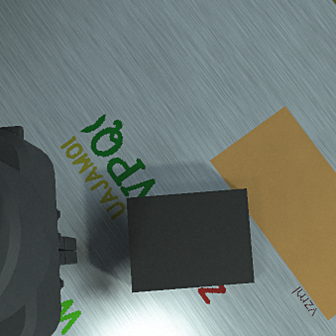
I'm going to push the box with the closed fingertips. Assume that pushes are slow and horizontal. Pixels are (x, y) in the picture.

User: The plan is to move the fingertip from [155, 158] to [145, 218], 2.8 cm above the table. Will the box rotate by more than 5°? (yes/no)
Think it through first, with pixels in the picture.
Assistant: In the picture, it goes mostly down.
The center of mass is at [191, 241].
The push's line passes left of the center of mass.
Pushing down, left of the center of mass, turns it counterclockwise.
Answer: yes
